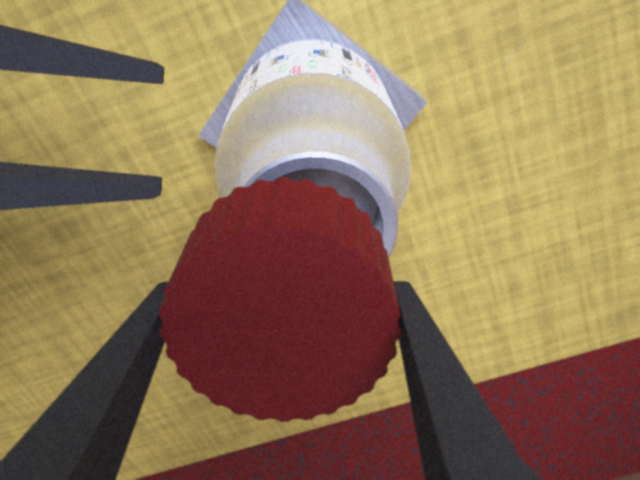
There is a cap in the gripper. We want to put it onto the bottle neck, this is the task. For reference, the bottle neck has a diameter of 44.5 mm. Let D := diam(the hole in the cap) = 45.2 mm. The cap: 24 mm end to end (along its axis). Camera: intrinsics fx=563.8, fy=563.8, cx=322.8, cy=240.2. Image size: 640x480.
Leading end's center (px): (287, 272)
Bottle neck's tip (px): (314, 232)
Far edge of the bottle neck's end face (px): (312, 298)
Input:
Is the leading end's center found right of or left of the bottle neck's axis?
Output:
Left
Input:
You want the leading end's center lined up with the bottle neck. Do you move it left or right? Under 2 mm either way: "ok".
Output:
Right
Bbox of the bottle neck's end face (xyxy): [233, 156, 395, 298]
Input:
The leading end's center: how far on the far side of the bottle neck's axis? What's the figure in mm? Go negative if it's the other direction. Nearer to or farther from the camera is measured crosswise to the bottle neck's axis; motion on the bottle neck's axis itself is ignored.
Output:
2
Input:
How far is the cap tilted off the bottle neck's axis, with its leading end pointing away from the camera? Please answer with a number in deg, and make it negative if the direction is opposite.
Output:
2
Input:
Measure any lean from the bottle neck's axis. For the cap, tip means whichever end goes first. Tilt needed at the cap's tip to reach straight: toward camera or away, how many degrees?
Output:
Toward, 2°
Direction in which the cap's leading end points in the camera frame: [0.00, -0.47, 0.88]
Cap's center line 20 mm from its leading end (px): (281, 322)
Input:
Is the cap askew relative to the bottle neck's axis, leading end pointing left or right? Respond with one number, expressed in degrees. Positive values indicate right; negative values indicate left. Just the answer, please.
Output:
2
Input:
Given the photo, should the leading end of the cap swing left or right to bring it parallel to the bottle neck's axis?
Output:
Left
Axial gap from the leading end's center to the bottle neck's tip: 16 mm
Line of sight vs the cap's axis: 31°
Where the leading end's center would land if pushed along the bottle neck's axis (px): (288, 238)
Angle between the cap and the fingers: 2°
